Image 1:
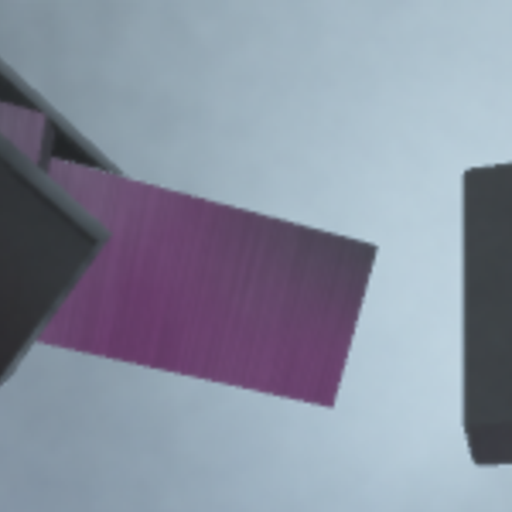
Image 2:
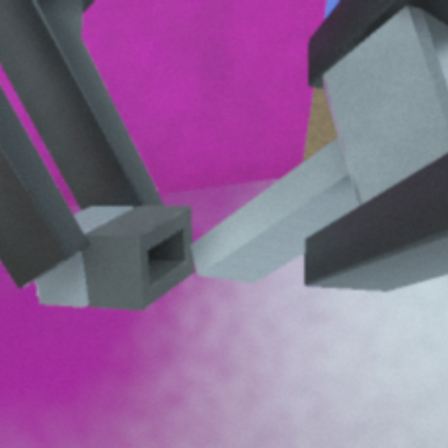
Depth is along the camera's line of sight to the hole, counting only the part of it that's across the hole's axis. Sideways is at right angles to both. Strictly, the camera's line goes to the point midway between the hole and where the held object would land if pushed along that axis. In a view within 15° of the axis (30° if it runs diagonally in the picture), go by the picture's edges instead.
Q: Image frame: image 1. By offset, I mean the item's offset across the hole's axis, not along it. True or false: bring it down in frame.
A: True
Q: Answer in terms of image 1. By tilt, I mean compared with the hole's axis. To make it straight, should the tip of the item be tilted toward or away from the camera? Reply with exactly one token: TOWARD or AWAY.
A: TOWARD
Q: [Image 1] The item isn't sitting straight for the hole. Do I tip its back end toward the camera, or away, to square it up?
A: Away
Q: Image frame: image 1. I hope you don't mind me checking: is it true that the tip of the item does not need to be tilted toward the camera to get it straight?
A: No
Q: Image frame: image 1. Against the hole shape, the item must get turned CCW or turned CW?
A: CCW
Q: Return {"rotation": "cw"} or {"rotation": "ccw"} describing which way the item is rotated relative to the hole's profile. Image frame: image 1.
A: {"rotation": "cw"}
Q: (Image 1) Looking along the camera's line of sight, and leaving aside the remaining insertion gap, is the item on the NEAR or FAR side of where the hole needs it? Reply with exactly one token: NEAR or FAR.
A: FAR
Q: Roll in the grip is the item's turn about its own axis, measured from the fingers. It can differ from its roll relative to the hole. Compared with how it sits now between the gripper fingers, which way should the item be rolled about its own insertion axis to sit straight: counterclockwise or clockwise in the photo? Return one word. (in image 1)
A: clockwise
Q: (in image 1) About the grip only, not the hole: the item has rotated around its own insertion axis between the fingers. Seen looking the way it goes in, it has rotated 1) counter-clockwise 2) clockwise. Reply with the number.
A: 1
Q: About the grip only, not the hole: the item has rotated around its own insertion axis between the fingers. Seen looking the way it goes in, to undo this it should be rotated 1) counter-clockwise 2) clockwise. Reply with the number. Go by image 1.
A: 2
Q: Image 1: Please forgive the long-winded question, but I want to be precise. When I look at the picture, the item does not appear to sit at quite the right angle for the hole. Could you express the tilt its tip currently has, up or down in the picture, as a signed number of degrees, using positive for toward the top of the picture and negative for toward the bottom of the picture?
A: -18°
